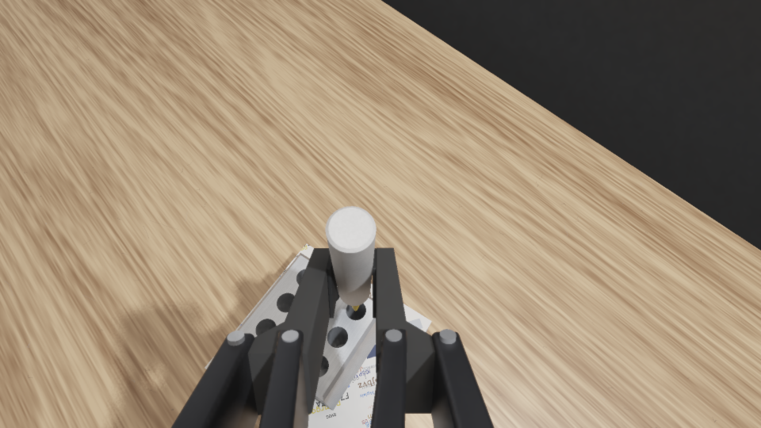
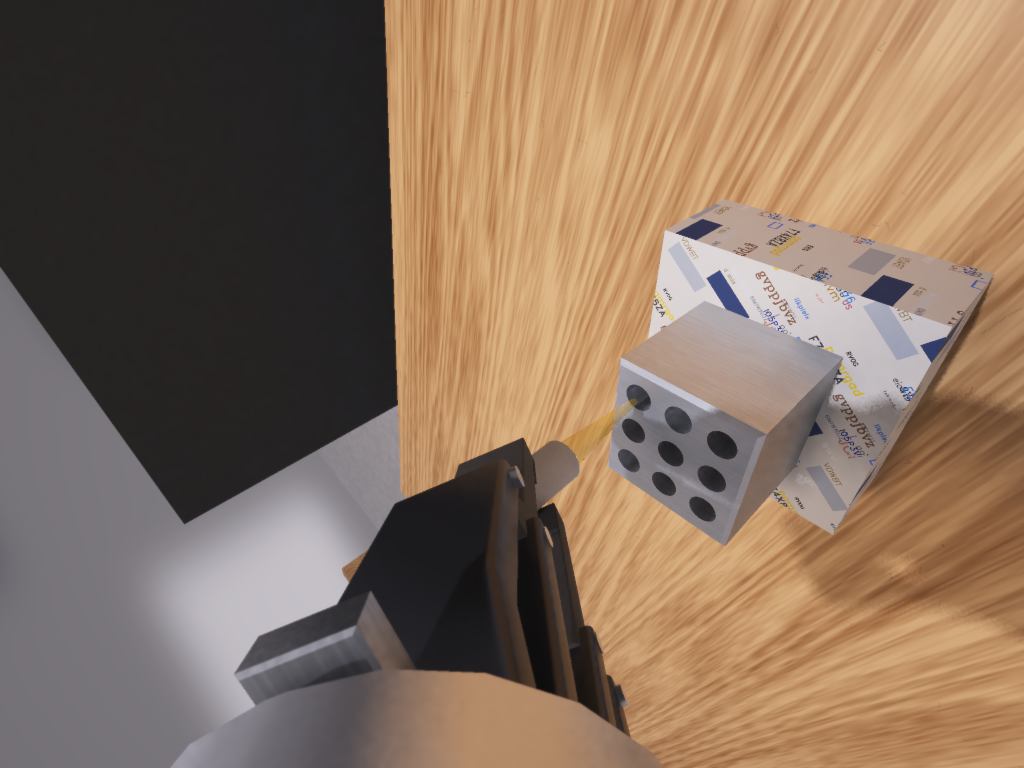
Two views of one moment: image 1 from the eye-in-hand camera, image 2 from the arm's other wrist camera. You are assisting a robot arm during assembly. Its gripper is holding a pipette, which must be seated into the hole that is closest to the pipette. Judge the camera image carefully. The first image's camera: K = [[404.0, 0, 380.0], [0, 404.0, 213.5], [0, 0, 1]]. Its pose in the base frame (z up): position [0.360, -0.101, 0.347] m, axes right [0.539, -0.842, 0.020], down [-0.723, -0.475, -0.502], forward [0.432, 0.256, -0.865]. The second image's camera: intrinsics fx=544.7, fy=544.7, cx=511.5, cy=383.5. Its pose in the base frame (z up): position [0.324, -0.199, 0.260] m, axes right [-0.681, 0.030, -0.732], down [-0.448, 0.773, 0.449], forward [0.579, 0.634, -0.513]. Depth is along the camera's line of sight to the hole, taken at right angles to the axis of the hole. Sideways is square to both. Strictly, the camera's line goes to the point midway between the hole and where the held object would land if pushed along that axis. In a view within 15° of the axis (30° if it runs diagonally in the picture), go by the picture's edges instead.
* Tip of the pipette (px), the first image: (355, 309)
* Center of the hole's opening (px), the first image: (356, 310)
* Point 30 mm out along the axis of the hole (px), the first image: (354, 293)
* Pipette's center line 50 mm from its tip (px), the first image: (354, 288)
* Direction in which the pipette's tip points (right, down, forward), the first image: [-0.04, 0.41, 0.91]
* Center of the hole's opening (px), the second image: (638, 397)
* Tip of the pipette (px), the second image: (635, 400)
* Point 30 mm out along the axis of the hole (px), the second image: (589, 435)
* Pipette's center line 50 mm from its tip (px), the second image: (555, 464)
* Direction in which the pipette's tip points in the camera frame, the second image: [0.68, -0.42, 0.60]
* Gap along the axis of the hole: 2.2 mm
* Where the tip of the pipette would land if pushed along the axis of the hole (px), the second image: (638, 398)
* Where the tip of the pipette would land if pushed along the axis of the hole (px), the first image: (355, 310)

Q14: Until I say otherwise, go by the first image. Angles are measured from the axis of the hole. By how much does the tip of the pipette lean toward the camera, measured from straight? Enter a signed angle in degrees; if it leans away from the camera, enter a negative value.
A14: -5.9°

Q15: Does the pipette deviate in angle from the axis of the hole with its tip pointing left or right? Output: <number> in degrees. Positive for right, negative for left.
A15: -0.6

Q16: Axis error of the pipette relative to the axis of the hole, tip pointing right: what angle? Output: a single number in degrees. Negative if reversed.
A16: -0.6

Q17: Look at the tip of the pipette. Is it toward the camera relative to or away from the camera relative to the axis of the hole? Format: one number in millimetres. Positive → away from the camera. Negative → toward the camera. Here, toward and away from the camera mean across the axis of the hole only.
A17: 0.1

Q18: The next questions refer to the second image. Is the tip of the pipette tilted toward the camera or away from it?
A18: away

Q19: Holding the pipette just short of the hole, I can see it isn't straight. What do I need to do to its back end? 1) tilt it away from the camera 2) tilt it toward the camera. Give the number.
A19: 1
